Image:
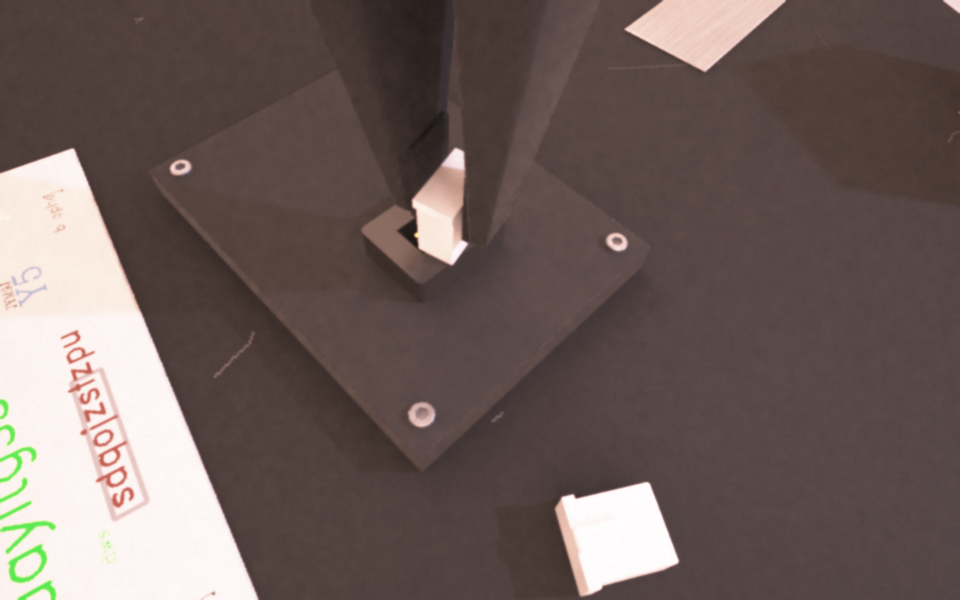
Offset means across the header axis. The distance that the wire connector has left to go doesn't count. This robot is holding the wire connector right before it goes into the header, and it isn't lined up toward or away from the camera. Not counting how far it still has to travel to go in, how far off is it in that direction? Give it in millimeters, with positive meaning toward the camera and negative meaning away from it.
+3 mm
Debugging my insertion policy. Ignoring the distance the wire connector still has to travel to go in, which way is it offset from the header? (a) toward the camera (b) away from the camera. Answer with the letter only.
a
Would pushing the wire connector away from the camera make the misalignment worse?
No
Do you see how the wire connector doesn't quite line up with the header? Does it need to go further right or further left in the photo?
It needs to go further left.
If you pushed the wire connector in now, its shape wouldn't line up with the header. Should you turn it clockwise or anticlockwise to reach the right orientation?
Turn it clockwise.
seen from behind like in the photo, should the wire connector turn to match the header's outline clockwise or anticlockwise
clockwise
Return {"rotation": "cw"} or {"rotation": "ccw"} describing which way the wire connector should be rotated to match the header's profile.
{"rotation": "cw"}
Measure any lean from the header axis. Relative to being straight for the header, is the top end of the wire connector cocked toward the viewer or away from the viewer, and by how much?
Toward the viewer, 2°
